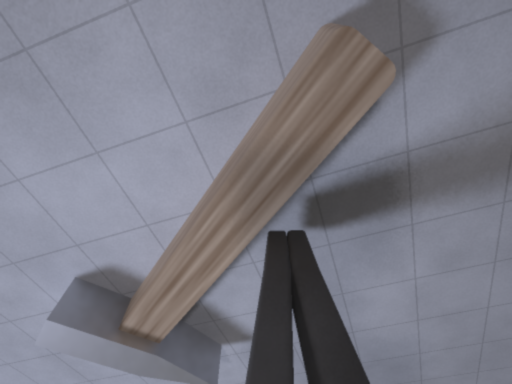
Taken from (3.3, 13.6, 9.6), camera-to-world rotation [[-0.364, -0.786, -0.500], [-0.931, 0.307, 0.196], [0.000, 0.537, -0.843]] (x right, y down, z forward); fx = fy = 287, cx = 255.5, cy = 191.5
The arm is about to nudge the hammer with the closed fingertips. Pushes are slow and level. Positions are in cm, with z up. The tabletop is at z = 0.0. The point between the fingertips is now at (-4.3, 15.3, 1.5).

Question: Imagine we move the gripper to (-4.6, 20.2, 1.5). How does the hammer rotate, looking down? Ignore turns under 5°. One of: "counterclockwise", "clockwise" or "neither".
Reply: counterclockwise
